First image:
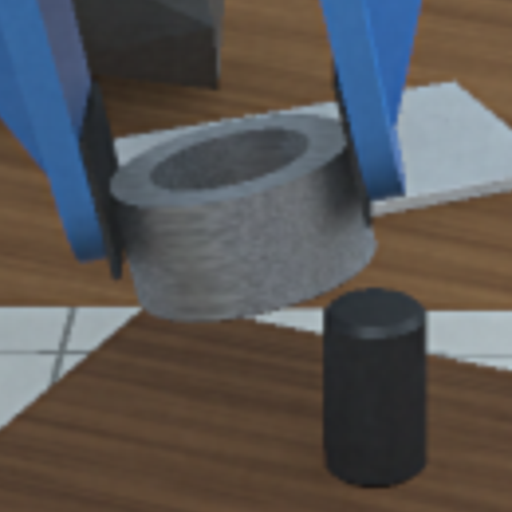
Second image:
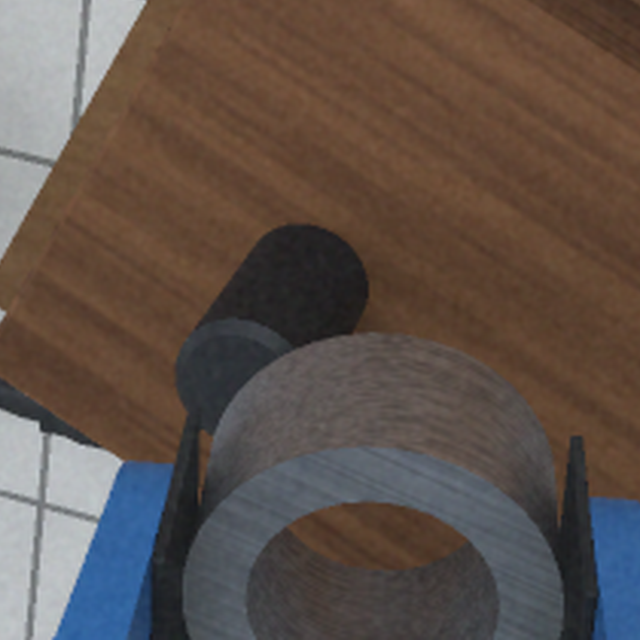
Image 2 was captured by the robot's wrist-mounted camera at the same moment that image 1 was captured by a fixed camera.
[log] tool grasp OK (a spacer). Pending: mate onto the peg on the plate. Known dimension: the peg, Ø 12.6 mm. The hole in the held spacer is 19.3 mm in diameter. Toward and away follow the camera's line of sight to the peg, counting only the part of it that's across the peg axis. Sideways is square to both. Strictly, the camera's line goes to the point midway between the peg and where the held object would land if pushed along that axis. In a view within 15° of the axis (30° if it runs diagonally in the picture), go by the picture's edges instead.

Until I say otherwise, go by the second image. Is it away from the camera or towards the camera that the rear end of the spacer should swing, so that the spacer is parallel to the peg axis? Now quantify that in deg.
0 degrees
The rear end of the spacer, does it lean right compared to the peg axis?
yes
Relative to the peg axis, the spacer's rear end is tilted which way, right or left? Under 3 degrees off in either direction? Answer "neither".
right
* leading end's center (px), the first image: (257, 272)
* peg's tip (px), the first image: (374, 307)
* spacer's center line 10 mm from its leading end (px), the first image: (238, 195)
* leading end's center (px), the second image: (381, 478)
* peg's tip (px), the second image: (238, 390)
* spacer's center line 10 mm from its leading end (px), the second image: (375, 562)
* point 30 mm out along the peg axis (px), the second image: (101, 608)
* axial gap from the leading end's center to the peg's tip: 3.2 mm
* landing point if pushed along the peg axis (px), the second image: (390, 457)
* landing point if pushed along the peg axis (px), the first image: (258, 296)
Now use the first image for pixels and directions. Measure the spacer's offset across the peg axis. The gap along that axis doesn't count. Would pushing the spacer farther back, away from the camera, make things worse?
Yes
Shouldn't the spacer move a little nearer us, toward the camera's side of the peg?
Yes
